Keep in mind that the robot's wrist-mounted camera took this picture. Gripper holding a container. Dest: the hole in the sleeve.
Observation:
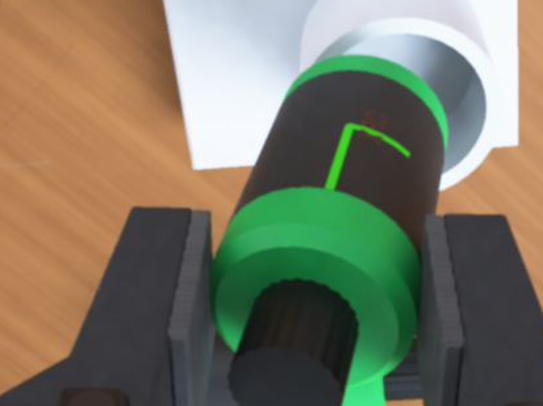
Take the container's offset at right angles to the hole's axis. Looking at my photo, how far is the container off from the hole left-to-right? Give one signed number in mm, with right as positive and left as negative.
-6.0 mm
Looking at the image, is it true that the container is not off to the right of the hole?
Yes
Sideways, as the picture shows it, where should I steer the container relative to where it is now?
Further right
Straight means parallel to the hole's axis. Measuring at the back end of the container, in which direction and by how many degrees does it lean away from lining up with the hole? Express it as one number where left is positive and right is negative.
+10.9°
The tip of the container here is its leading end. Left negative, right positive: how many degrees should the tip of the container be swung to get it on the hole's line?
-10.9°
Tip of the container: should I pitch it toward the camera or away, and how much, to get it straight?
Away, 2.3°
